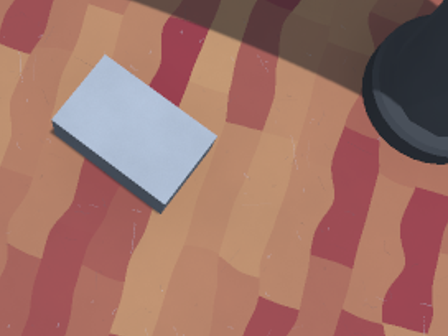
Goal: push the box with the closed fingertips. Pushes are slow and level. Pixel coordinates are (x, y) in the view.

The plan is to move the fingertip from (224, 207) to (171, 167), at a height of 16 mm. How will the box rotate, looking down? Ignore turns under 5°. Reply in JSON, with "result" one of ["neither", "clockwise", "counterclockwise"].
{"result": "neither"}

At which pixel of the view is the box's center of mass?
(133, 135)

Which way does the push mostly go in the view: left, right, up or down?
left
